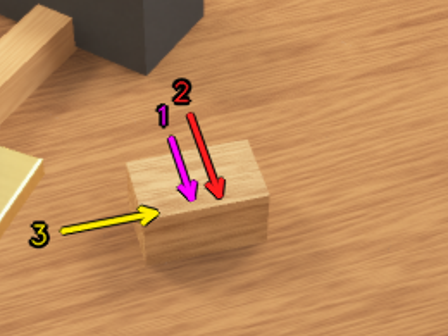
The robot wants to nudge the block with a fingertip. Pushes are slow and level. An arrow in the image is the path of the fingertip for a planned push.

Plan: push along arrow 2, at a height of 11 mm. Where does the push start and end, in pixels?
From (190, 115) to (219, 195)

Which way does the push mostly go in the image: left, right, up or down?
down

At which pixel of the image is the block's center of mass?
(196, 202)

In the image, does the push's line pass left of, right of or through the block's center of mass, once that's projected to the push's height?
Right of it

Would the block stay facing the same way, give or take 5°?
No.
